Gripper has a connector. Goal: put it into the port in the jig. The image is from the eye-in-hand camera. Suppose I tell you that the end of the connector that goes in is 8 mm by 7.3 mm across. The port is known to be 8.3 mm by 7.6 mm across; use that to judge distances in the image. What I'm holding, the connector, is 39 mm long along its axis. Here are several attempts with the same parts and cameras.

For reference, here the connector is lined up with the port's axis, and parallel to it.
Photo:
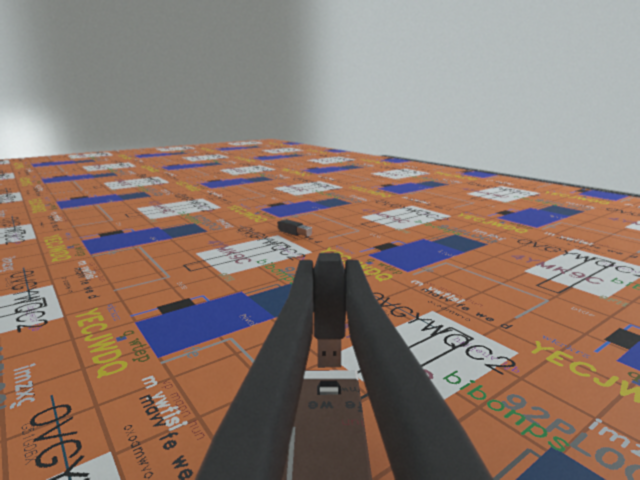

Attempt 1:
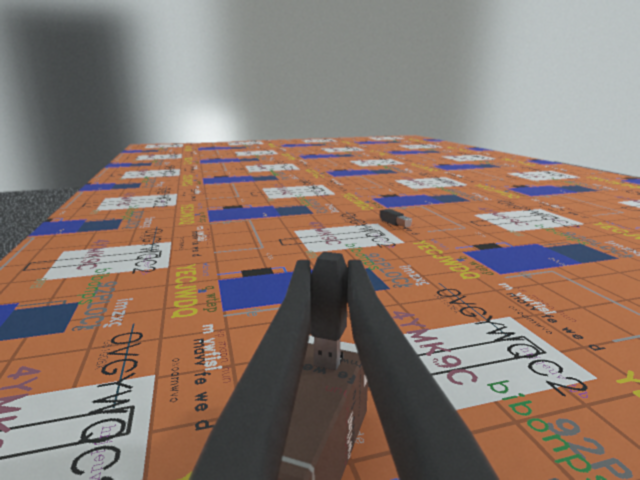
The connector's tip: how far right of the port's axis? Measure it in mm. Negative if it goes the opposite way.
-1
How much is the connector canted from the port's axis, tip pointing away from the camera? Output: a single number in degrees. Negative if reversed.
-1.3
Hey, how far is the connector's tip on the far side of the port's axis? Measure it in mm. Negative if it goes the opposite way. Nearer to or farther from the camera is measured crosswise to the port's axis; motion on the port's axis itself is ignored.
-4
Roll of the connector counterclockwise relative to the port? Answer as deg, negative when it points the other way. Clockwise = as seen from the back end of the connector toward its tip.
1.9
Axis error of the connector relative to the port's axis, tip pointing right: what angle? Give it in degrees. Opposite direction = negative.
-0.7

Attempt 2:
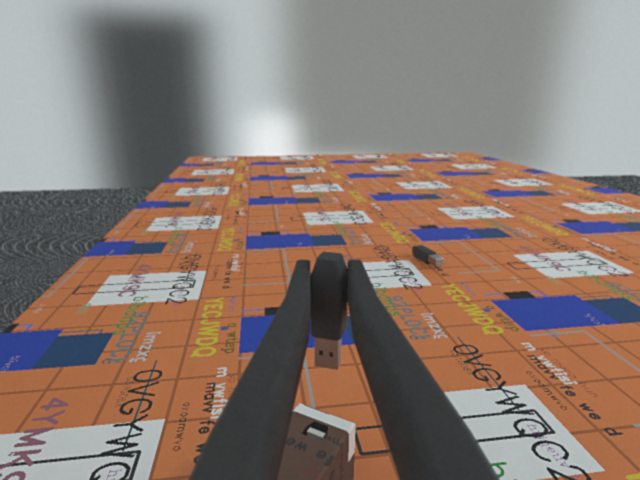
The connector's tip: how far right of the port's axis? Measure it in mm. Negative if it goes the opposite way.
4
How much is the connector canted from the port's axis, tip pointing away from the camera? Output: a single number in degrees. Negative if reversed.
-0.7
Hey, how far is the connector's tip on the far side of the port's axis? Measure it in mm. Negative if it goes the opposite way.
0
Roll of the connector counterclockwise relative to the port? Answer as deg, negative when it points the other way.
11.3
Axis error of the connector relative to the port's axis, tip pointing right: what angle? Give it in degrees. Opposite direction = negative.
0.3

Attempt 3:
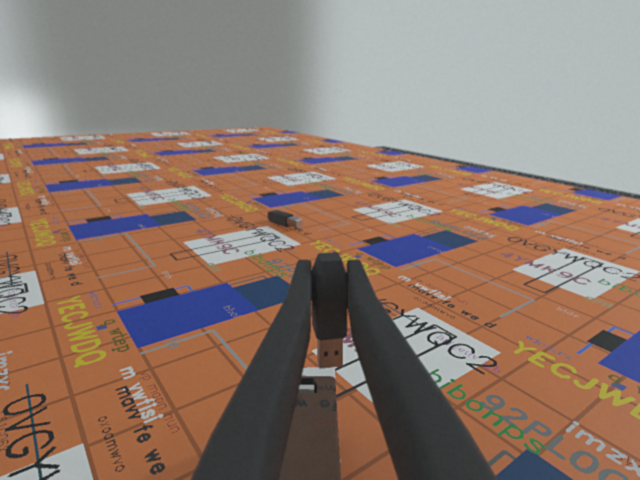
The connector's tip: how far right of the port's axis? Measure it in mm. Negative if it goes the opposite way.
8
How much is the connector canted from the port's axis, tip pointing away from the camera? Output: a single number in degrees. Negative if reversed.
-1.4
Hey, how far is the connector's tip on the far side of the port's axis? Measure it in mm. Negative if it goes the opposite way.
1
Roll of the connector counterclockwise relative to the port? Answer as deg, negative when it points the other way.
9.6
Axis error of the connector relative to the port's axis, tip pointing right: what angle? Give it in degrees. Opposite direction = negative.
1.7

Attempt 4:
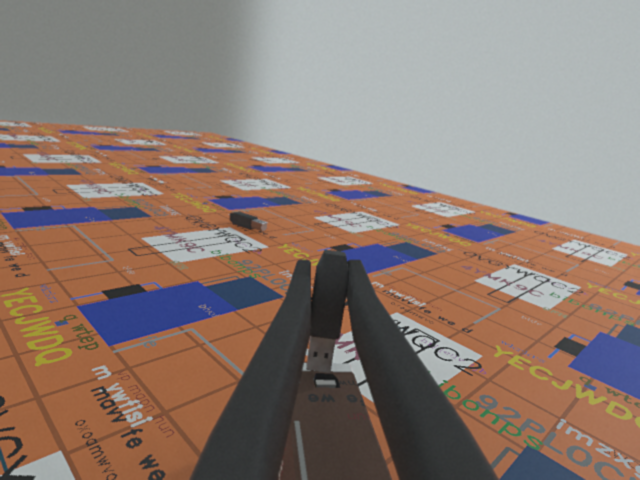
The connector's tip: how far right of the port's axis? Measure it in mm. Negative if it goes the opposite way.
-3
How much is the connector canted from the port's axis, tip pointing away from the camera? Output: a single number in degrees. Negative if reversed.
-8.9
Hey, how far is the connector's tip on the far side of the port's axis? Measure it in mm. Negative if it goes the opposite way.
2
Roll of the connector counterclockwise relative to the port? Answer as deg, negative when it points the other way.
-8.1

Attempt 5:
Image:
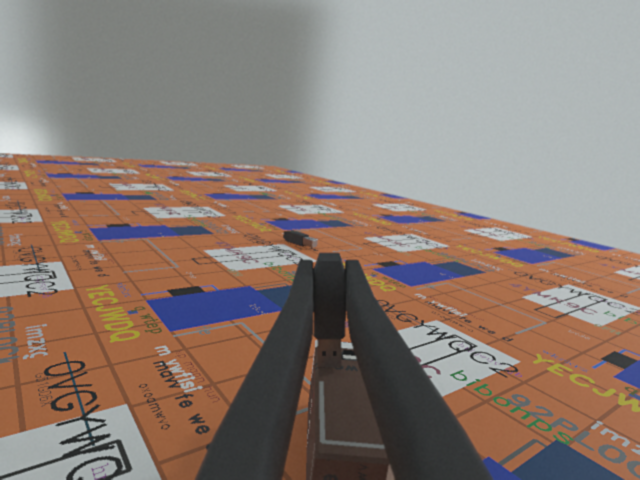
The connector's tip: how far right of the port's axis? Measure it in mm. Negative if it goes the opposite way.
-8
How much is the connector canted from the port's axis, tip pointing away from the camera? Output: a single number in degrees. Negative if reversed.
5.8
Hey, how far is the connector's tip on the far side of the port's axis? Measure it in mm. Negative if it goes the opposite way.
-9
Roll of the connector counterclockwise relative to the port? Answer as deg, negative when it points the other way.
0.0
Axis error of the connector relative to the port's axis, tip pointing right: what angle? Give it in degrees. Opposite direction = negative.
5.6

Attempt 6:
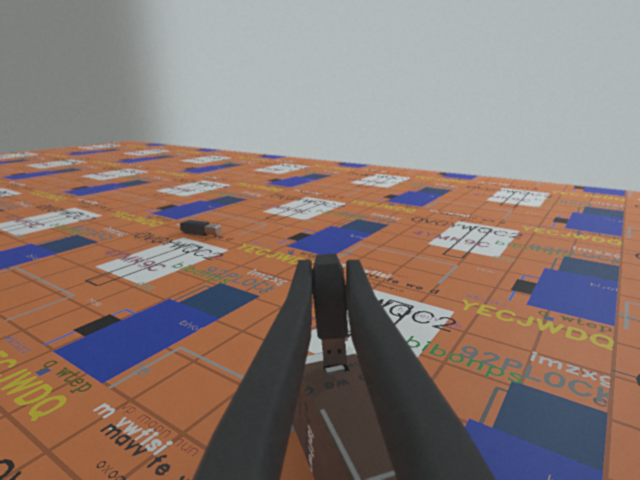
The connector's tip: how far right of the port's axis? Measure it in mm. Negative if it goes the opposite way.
0
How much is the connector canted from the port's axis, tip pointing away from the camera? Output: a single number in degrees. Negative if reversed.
5.1
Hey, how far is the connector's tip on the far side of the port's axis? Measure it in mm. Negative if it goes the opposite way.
0
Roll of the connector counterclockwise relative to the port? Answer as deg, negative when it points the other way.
-19.2
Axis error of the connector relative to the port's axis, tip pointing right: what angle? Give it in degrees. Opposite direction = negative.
4.4
